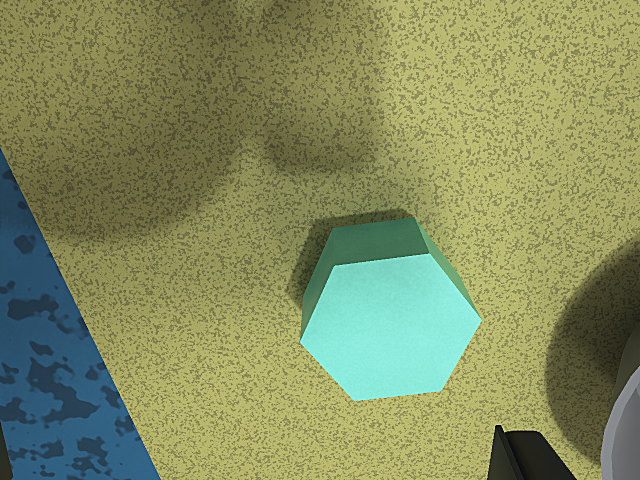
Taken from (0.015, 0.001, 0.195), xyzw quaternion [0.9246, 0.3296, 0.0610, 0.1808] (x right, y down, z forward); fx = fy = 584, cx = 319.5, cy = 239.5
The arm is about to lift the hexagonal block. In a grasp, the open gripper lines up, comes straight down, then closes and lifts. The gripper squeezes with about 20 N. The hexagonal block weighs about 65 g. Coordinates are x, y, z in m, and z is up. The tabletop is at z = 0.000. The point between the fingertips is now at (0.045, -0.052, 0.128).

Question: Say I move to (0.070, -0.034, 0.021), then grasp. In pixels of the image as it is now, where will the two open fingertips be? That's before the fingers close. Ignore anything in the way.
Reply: (275, 214) and (496, 218)

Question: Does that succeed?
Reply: No.
